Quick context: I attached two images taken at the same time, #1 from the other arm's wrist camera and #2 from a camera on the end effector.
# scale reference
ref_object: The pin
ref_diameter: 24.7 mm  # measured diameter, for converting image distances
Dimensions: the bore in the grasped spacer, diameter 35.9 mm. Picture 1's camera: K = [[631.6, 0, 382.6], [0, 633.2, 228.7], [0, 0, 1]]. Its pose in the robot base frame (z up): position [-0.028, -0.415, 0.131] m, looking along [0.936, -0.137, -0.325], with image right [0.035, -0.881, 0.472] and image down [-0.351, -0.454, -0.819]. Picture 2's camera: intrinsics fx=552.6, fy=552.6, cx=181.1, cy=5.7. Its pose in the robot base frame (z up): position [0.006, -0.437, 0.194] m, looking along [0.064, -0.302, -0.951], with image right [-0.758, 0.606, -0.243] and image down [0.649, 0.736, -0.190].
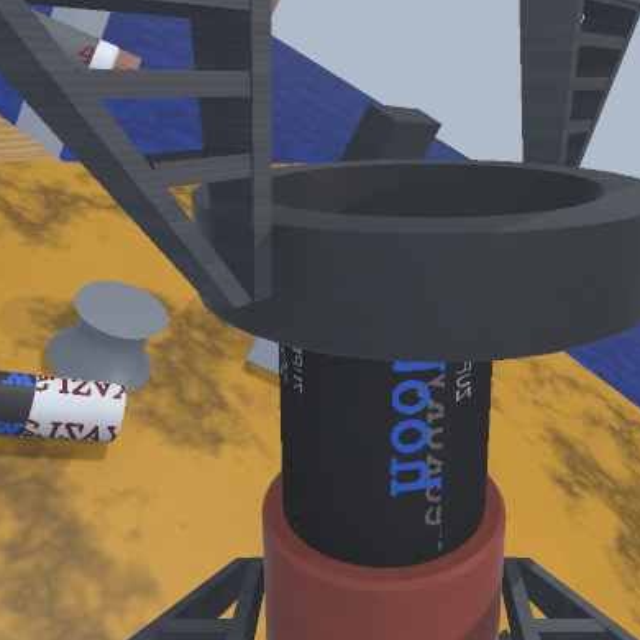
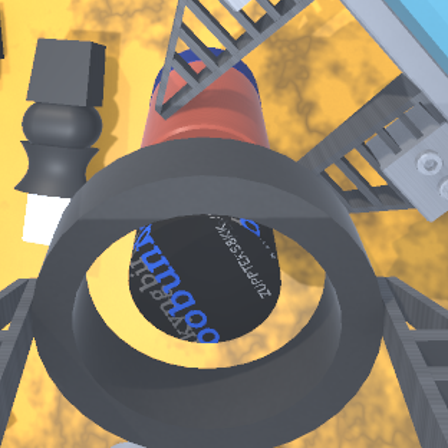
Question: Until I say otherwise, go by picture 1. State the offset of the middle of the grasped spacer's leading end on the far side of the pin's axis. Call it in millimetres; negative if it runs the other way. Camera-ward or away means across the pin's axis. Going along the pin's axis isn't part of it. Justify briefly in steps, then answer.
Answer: Picture 1: leading end at (424, 271), pin at (386, 302)
Picture 2: leading end at (205, 275), pin at (204, 282)
Let g be the gap along the axis, d the offset away from picture 1's camera, and s the offset to the right in picture 1
s ≈ 4.2 mm
In picture 1 it looks 3.3 mm out along the axis: 0.95 g + 0.32 d - 0.01 s = 3.3
In picture 2 it looks 0.1 mm across the axis (right is positive): -0.77 d - 0.64 s = 0.1
Solving: g = 4.7 mm, d = -3.6 mm
Final answer: -3.6
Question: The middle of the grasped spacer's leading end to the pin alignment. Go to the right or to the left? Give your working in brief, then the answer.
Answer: Leading end at (424, 271), pin at (386, 302)
Gap along the axis ≈ 4.8 mm
Pushed straight on, it lands at (423, 313)
Its miss has a component of 37.4 px to the right
Scale that way ≈ 8.94 px/mm
Offset = 37.4 / 8.94 = 4.2 mm
Final answer: Left
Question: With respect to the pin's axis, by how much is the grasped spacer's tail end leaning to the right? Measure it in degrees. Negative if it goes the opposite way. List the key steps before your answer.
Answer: Leading end at (424, 271)
10 mm back along its center line: (425, 178)
If it were straight, that would be at (426, 178)
The difference has a component of 1.8 px to the left
At about 9.63 px/mm, that's 1.8 / 9.63 = 0.2 mm
Its tail end leans asin(0.2 / 10) = 1° that way, so its leading end points to the right
Final answer: -1
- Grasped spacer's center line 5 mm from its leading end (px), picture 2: (205, 302)
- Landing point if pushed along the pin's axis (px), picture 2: (205, 253)
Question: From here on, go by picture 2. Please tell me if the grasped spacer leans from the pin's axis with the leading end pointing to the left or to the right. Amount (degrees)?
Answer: 1° left
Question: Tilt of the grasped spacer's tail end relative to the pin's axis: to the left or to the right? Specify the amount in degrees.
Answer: 1° right
